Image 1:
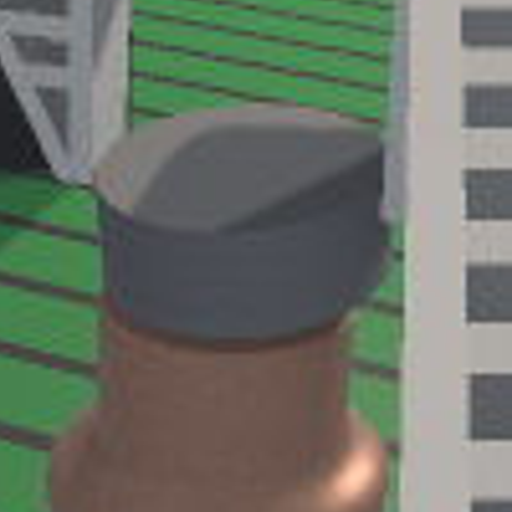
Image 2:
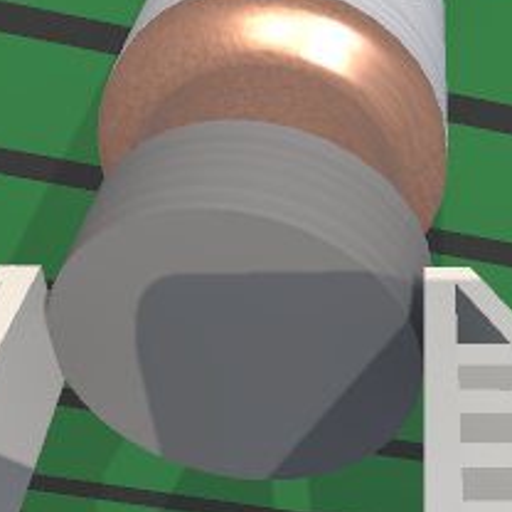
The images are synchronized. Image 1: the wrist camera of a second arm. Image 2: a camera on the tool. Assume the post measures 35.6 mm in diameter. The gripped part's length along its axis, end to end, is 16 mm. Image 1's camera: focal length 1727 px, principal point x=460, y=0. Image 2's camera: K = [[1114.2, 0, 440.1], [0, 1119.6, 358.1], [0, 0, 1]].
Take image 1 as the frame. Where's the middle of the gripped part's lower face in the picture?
x=249, y=263
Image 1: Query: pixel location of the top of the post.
x=228, y=295
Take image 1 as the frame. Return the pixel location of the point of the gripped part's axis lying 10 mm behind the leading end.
x=245, y=199
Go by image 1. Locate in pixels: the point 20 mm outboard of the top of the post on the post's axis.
x=234, y=161
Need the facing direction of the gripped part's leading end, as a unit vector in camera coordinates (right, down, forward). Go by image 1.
[0.01, 0.94, 0.35]
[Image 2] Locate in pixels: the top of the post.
x=251, y=270
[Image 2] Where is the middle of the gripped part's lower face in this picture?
x=262, y=266
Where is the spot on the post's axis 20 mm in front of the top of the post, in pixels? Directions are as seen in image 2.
x=229, y=377
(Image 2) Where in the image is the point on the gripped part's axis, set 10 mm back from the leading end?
x=246, y=324
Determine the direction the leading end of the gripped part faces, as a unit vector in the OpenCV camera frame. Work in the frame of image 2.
[0.07, -0.70, 0.71]
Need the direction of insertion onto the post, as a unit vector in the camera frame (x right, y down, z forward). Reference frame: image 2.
[-0.01, -0.64, 0.77]
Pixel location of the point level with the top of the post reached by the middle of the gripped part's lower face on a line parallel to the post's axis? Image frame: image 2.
x=265, y=248
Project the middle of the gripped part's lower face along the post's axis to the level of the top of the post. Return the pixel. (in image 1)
x=247, y=287
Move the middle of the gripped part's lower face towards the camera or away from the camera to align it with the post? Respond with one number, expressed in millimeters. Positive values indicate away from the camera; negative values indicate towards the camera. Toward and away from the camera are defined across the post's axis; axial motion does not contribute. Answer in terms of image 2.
4
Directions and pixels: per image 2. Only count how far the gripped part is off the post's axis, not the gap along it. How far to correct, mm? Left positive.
1 mm
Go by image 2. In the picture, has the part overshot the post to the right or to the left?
It has overshot to the right.
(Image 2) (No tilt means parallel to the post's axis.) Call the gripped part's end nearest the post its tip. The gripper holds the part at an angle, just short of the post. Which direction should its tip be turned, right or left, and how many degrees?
Left, 3 degrees
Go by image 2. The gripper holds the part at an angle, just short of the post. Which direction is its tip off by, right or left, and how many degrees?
Right, 3 degrees
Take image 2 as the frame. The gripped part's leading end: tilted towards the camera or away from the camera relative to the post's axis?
towards
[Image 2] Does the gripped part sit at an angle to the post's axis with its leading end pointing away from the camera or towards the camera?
towards
